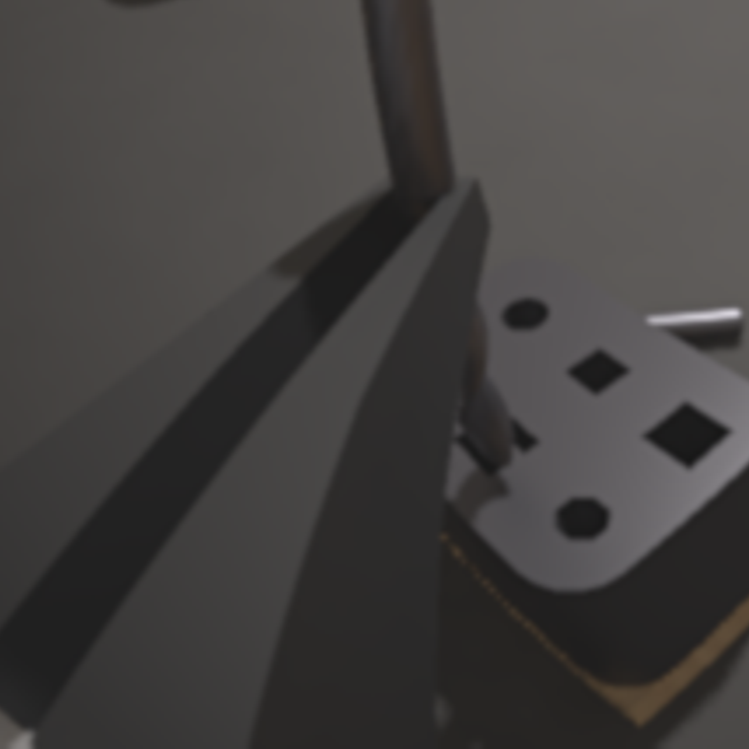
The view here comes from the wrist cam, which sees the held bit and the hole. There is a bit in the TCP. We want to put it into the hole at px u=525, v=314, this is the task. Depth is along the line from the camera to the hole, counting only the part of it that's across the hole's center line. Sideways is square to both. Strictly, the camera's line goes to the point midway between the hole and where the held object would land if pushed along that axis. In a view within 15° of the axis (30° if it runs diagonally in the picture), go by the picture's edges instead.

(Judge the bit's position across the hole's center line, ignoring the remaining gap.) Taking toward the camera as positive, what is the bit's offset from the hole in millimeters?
40.5 mm

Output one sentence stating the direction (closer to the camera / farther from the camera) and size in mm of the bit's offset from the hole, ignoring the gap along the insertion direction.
The bit is 40.5 mm closer to the camera.

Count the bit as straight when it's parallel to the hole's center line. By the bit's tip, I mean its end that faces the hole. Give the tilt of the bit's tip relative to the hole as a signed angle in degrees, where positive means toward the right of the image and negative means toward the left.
-4°

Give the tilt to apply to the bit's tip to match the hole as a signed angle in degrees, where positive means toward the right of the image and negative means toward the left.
+4°

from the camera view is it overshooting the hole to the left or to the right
to the left
